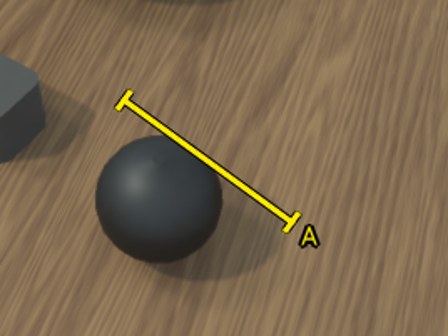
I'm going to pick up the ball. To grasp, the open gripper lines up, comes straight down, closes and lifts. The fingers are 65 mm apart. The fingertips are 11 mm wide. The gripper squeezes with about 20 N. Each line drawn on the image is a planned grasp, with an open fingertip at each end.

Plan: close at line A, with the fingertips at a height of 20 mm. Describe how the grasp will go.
It slips out as the fingers close.
